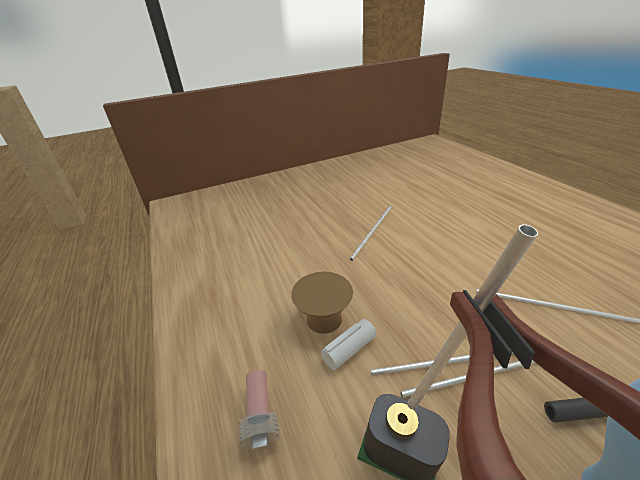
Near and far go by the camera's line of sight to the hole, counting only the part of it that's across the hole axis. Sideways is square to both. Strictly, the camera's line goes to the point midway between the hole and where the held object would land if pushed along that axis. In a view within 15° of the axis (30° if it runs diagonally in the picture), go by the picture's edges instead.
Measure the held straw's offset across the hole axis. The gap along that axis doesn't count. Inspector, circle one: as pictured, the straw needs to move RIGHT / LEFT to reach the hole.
Left
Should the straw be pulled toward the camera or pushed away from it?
pushed
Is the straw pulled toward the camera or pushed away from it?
pulled
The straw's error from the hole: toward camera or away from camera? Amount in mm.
Toward camera, 4 mm.
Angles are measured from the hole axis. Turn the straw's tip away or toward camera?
toward
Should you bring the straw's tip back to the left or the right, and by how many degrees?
The right, 5°
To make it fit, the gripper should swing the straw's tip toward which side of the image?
Right
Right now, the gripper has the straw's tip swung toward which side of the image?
Left
